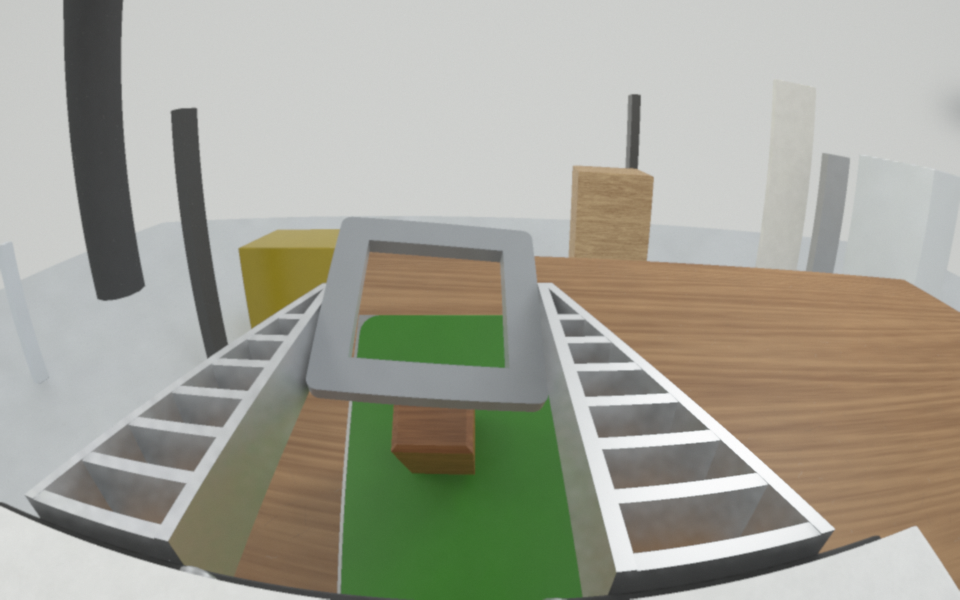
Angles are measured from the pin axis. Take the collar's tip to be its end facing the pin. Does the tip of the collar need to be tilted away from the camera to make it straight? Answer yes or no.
yes
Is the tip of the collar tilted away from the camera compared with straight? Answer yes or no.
no
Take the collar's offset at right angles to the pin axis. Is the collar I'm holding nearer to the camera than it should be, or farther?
It's farther than it should be.
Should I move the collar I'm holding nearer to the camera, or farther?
I should move it nearer.
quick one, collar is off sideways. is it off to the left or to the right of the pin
to the right
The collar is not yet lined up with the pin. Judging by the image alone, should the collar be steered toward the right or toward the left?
Toward the left
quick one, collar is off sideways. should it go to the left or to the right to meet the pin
to the left
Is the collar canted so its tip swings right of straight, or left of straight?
Left
